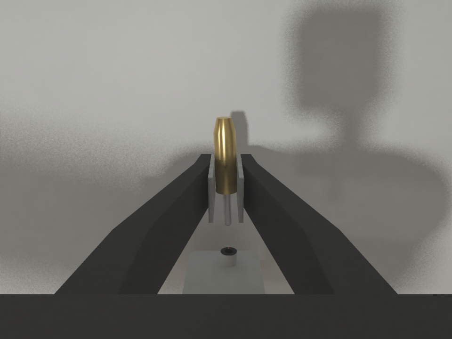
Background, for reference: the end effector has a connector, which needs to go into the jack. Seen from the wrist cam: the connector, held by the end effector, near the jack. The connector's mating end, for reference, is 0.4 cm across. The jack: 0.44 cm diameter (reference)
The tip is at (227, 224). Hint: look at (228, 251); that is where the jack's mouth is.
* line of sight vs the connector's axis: 65°
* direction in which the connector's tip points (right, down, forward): [0.03, 0.96, 0.29]
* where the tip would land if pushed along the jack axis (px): (227, 251)
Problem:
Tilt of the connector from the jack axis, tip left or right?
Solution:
right
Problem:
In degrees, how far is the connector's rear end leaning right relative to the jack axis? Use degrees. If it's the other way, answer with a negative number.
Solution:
-2
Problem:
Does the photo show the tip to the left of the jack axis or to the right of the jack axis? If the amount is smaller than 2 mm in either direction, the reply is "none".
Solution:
none
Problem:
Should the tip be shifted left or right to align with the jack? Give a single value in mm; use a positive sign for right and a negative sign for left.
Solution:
0.5
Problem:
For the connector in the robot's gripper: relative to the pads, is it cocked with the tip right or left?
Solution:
right
